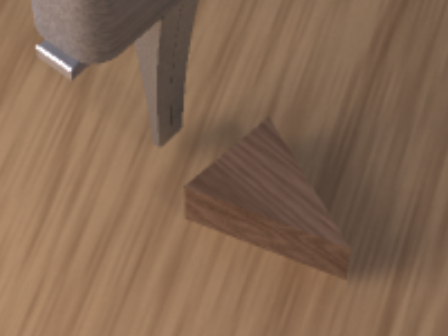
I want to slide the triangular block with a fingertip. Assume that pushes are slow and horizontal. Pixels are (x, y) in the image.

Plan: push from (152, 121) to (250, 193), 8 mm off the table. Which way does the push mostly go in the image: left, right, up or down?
right

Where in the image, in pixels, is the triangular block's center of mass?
(266, 199)

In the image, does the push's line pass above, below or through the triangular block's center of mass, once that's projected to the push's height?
Through it

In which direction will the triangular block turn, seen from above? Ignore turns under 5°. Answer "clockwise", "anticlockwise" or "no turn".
no turn
